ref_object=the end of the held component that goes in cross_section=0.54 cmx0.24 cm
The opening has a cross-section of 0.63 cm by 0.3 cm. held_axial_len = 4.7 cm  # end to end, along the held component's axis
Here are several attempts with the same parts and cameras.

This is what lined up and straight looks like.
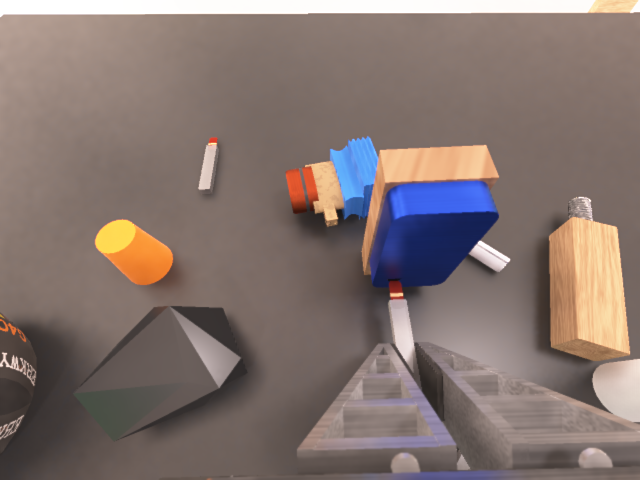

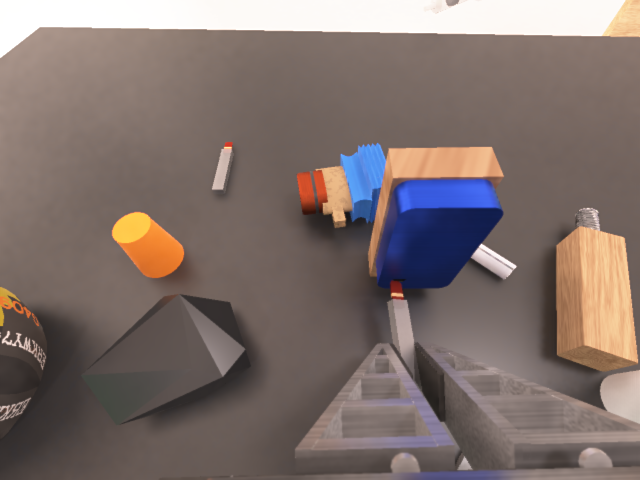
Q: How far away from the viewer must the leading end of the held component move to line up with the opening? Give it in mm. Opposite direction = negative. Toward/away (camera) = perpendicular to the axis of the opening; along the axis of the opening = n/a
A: 2.2

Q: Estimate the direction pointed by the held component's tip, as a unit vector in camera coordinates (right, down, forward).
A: [-0.03, -0.87, 0.49]

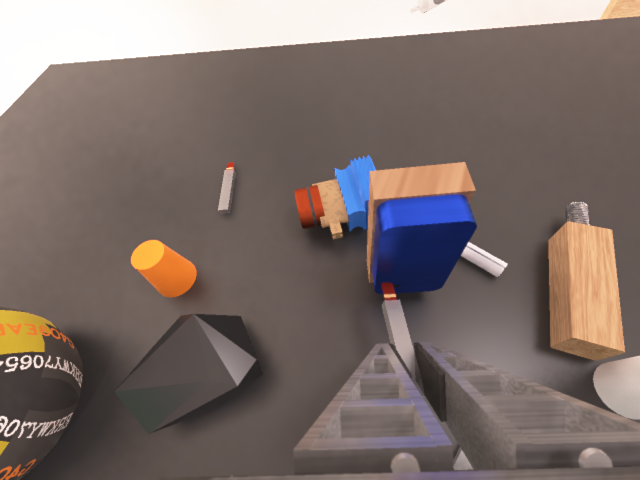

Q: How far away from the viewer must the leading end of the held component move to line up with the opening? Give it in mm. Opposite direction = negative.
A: 11.7

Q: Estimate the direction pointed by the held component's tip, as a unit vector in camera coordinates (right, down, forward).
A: [-0.12, -0.84, 0.53]

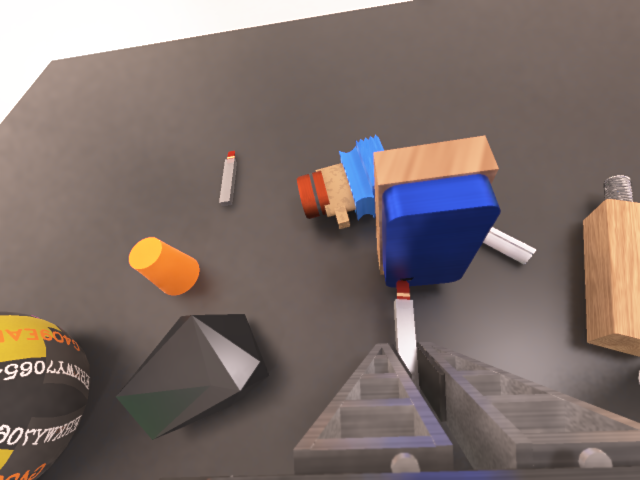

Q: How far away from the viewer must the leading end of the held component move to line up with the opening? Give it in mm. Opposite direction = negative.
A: -0.8

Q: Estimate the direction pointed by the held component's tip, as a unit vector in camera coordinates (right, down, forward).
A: [0.07, -0.88, 0.47]

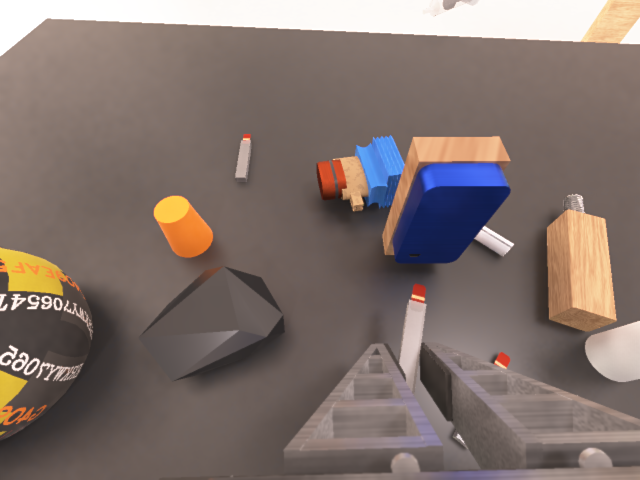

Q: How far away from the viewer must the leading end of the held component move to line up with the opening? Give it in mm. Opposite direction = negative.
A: 11.7

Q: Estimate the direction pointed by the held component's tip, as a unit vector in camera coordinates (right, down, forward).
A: [0.30, -0.81, 0.50]

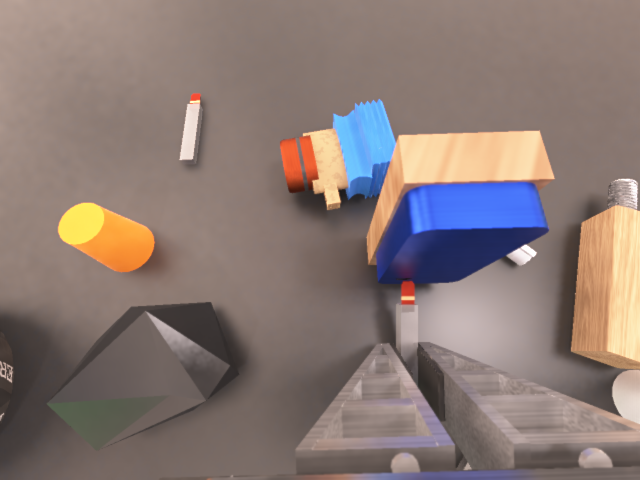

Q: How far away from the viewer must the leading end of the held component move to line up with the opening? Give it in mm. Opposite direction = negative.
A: -2.1

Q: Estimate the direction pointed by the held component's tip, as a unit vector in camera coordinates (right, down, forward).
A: [0.01, -1.00, 0.04]

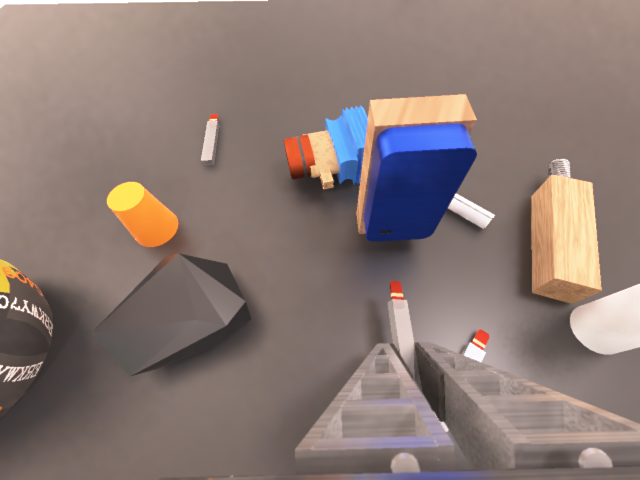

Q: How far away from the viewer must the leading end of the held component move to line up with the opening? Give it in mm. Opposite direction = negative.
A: -1.3

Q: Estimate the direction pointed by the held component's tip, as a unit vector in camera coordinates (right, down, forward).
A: [-0.03, -0.87, 0.49]
